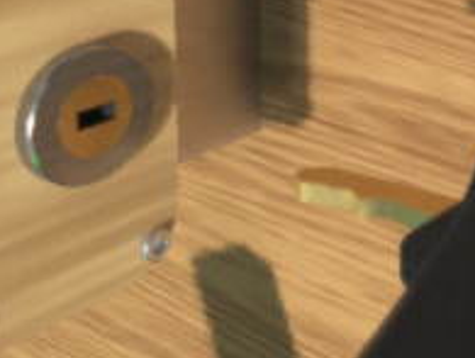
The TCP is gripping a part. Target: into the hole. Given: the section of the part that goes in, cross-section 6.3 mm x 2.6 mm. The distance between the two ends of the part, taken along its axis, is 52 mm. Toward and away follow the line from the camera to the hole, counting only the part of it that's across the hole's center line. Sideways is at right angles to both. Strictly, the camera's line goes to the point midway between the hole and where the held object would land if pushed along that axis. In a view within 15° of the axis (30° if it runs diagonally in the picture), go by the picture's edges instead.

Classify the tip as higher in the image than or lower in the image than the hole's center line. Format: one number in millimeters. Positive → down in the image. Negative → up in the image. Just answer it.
1.1

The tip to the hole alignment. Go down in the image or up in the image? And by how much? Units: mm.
1.1 mm up

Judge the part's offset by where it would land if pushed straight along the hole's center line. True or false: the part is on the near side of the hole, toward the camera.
True

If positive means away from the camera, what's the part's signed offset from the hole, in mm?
-3.0 mm

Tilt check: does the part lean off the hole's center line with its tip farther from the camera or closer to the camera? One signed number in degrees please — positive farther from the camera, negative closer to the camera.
0

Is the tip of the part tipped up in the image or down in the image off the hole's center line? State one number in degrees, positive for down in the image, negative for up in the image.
0

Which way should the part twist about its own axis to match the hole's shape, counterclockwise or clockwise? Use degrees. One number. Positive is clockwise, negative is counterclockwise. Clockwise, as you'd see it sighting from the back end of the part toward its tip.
0
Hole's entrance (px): (96, 115)
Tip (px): (299, 179)
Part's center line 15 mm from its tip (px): (389, 203)
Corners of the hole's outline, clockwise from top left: (75, 113), (115, 100), (115, 118), (76, 132)
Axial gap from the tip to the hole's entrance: 43.4 mm
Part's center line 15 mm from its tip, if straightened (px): (389, 204)
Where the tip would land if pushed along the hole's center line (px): (77, 118)
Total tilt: 0 degrees
